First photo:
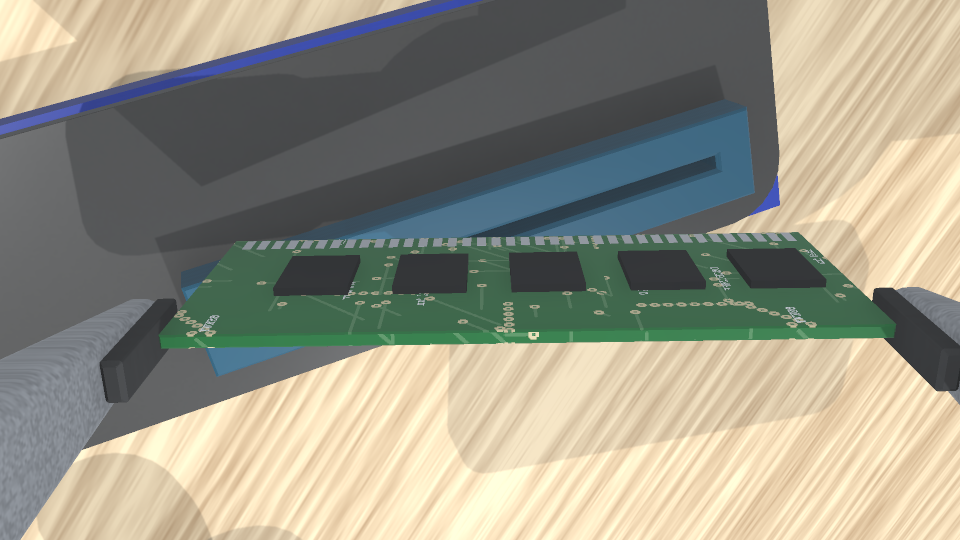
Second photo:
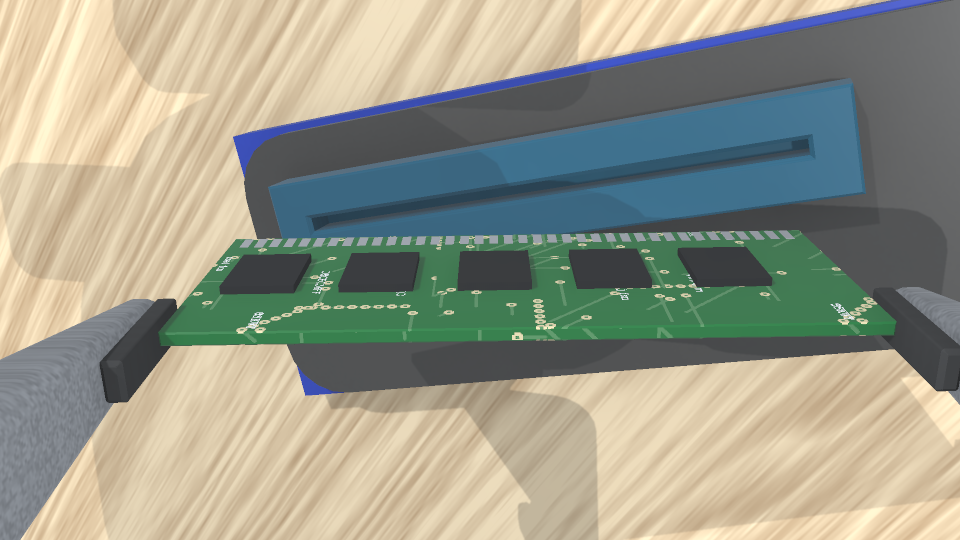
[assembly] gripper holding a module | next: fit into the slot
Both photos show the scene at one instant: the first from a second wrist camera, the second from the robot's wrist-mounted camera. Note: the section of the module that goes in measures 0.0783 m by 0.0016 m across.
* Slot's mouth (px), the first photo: [492, 237]
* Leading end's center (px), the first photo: [516, 241]
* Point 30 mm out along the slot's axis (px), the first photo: [567, 313]
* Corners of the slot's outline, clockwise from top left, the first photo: [247, 311], [711, 158], [712, 171], [252, 324]
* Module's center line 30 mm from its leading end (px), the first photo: [524, 327]
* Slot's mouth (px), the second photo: [534, 190]
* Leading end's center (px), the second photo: [516, 239]
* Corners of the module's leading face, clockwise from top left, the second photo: [248, 238], [785, 229], [784, 240], [249, 249]
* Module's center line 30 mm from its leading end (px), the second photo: [524, 324]
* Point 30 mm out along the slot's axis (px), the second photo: [471, 243]
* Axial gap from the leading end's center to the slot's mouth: 13.4 mm
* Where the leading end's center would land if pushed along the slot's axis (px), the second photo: [540, 216]
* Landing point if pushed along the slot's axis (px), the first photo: [487, 213]
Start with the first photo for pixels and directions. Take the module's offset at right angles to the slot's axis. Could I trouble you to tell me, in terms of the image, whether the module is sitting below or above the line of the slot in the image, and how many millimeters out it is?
Above, 4.0 mm
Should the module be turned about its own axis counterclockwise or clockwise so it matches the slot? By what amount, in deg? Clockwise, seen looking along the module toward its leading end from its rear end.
Counterclockwise, 12°
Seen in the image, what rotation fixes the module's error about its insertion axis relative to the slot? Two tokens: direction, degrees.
anticlockwise 12
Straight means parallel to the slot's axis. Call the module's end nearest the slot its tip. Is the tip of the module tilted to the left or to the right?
The tip is tilted to the right.
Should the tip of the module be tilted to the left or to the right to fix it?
The tip should be tilted to the left.
